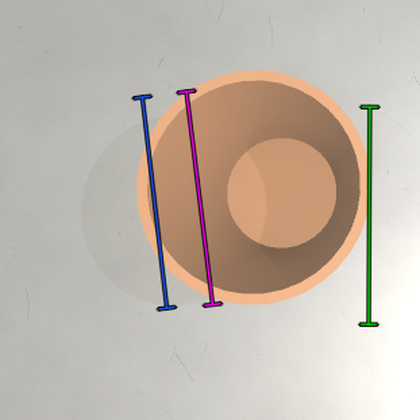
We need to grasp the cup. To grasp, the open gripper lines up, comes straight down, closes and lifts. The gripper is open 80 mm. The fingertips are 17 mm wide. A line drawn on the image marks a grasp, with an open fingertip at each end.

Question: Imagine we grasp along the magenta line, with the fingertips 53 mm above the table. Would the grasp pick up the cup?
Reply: Yes
